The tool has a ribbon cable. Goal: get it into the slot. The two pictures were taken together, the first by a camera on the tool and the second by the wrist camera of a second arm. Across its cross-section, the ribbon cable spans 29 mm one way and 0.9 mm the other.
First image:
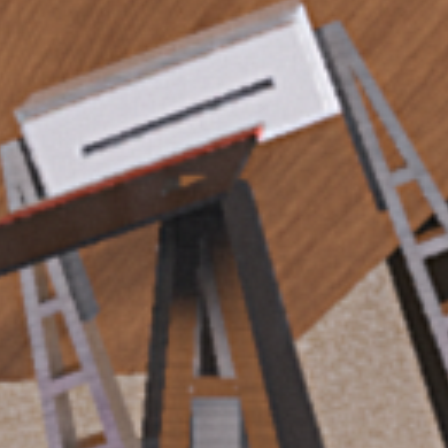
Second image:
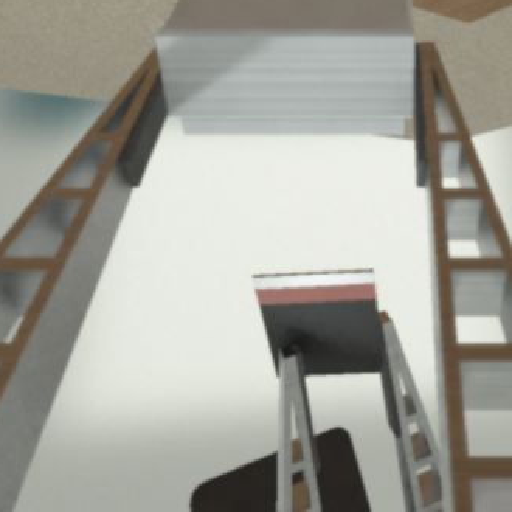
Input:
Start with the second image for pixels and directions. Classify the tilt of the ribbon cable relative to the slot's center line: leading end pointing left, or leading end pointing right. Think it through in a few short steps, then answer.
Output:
Leading end at [312, 273]
30 mm back along its center line: [326, 348]
If it were straight, that would be at [318, 355]
The difference has a component of 8.3 px right
At about 3.94 px/mm, that's 8.3 / 3.94 = 2.1 mm
Its tail end leans asin(2.1 / 30) = 4° that way, so its leading end points left
Answer: left

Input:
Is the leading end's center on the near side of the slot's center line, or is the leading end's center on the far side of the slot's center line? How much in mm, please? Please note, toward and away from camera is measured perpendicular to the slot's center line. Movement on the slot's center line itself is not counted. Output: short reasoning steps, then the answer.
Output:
Leading end at [312, 273], slot at [298, 112]
Gap along the axis ≈ 49.1 mm
Pushed straight in, it lands at [301, 104]
Its miss has a component of 8.1 px to the far side
Scale that way ≈ 3.08 px/mm
Offset = 8.1 / 3.08 = 2.6 mm
Answer: 2.6 mm to the far side

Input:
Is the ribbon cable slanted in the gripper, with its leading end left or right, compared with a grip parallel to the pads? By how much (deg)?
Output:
4° left

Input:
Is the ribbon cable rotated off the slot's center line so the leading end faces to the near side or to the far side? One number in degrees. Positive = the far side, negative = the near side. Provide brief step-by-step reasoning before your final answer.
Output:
Leading end at [312, 273]
30 mm back along its center line: [326, 348]
If it were straight, that would be at [318, 355]
The difference has a component of 5.4 px to the far side
At about 3.78 px/mm, that's 5.4 / 3.78 = 1.4 mm
Its tail end leans asin(1.4 / 30) = 3° that way, so its leading end points to the near side
Answer: -3

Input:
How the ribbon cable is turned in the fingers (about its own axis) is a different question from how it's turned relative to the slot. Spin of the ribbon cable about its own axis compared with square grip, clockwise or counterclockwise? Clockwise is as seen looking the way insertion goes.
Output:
counterclockwise
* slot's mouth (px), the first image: [176, 117]
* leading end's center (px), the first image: [140, 168]
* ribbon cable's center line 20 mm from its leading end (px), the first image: [106, 202]
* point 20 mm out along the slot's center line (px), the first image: [167, 142]
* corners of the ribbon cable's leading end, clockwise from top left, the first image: [18, 207], [260, 121], [263, 128], [21, 214]
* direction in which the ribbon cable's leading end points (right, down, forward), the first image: [0.04, -0.04, 1.00]
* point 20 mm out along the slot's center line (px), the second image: [304, 188]
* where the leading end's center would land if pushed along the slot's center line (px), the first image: [168, 100]

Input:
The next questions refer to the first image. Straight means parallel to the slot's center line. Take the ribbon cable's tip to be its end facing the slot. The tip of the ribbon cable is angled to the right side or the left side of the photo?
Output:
It is angled to the right side.

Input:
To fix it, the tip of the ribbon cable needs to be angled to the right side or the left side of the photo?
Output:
It needs to be angled to the left side.
